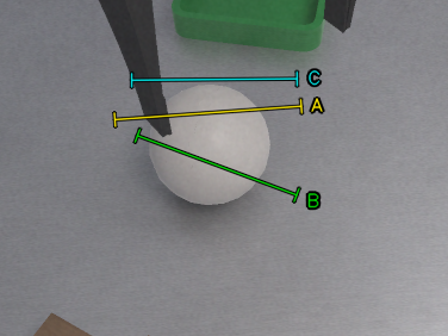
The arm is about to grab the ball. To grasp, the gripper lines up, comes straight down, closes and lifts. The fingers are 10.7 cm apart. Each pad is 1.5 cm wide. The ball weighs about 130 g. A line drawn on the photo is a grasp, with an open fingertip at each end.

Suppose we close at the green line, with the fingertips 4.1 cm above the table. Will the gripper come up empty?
No
